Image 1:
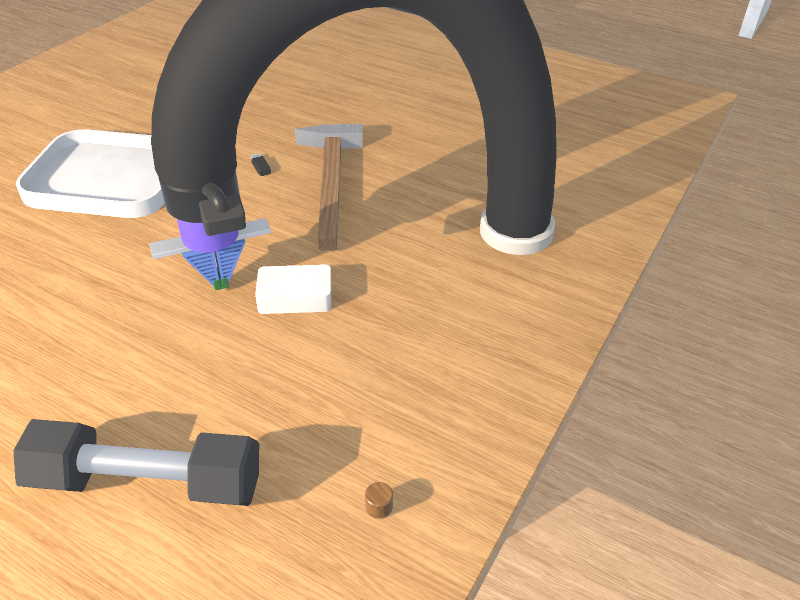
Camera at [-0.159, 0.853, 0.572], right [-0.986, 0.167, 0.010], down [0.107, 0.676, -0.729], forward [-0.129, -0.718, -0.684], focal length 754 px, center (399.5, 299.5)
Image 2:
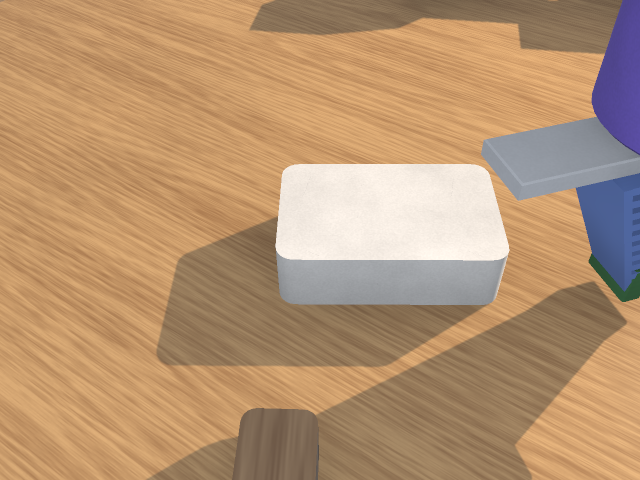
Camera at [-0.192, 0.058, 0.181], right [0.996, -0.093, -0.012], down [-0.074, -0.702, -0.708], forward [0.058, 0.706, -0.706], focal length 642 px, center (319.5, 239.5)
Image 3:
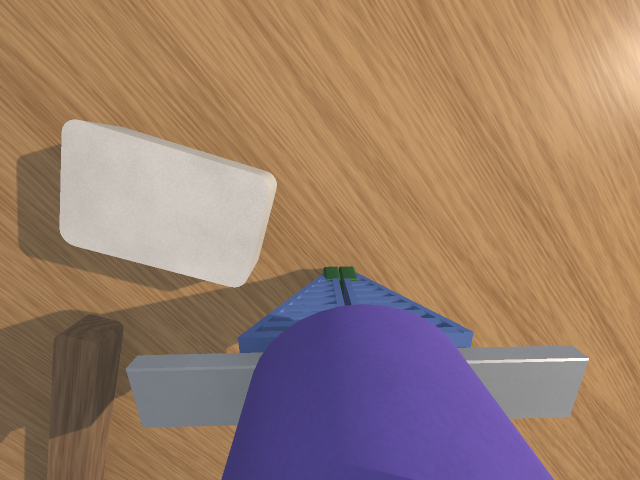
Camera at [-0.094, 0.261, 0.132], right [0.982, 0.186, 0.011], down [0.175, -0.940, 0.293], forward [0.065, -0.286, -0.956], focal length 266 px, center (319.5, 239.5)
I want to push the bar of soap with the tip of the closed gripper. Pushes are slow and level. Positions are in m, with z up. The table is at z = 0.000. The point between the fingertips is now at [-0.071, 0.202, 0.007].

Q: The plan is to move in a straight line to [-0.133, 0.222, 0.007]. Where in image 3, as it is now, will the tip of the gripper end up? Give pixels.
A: [223, 226]

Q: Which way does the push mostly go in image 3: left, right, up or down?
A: left

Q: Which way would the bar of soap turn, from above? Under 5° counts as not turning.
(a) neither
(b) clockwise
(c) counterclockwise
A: a
